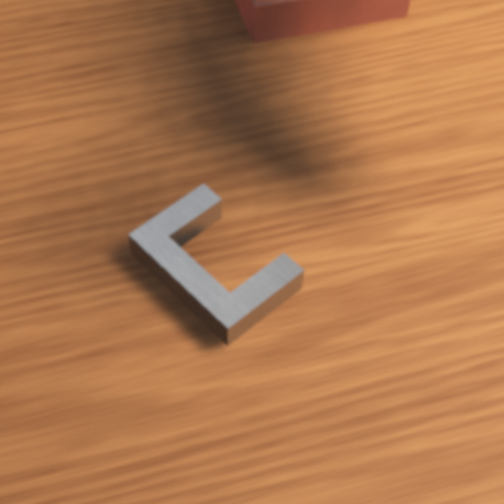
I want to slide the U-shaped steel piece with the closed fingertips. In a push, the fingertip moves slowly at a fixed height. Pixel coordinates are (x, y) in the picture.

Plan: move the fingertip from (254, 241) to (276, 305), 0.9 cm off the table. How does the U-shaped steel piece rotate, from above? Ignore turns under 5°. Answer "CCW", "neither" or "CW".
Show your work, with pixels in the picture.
In the picture, it goes mostly down.
The center of mass is at (206, 267).
The push's line passes right of the center of mass.
Pushing down, right of the center of mass, turns it clockwise.
Answer: CW
